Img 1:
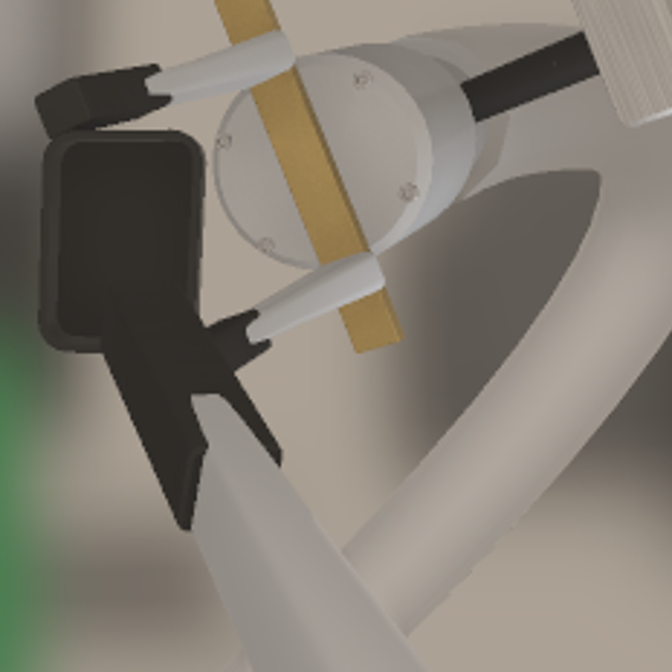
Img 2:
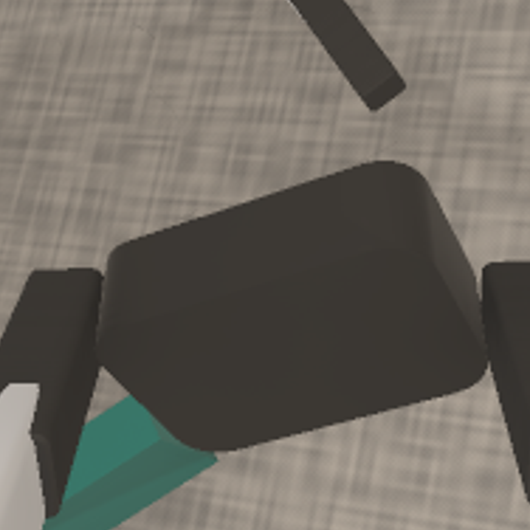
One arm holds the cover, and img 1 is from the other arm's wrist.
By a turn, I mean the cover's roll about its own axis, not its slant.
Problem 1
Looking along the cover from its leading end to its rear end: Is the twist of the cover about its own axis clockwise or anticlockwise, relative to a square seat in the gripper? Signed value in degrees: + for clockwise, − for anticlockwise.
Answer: 24
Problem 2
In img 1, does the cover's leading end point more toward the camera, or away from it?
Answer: toward
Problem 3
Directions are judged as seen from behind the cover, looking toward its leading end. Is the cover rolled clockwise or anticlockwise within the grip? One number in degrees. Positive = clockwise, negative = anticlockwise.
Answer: -24
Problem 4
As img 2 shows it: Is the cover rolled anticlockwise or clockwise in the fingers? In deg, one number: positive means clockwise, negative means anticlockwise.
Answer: -24
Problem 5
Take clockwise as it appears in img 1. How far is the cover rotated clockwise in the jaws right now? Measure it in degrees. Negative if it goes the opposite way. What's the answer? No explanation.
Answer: 24
